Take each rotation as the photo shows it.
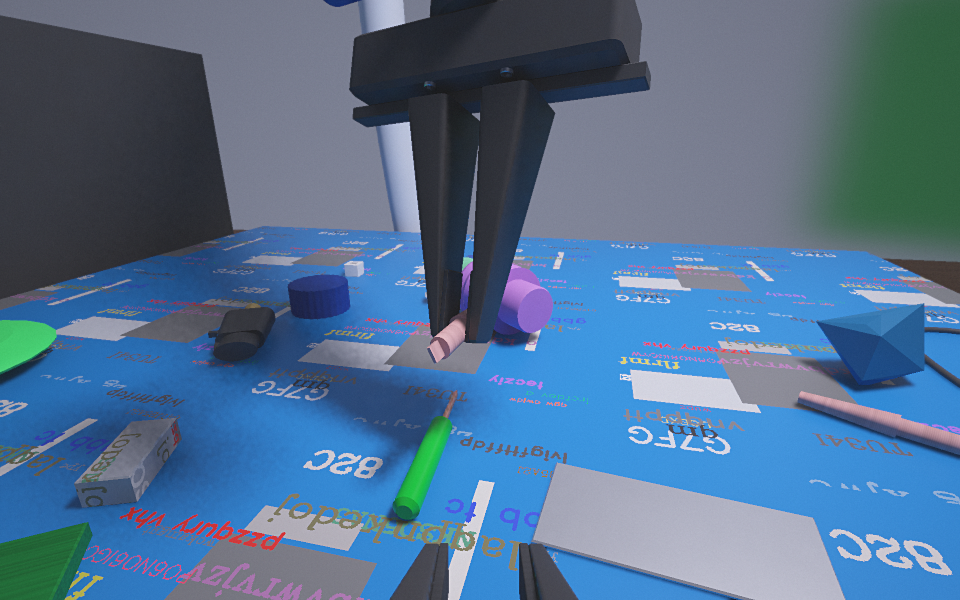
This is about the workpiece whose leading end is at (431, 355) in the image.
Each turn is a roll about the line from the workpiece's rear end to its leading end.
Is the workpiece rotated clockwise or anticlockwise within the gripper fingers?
Anticlockwise

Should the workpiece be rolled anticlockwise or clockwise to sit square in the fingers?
Clockwise
